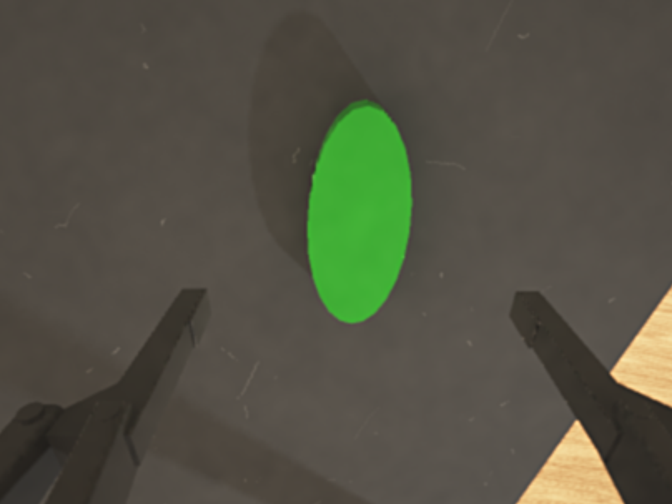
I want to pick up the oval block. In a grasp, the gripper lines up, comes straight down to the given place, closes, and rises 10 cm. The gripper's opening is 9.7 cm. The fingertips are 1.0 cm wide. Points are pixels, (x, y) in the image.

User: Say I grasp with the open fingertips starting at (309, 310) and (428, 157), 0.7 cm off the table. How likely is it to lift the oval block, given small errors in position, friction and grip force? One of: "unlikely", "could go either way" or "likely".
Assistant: could go either way
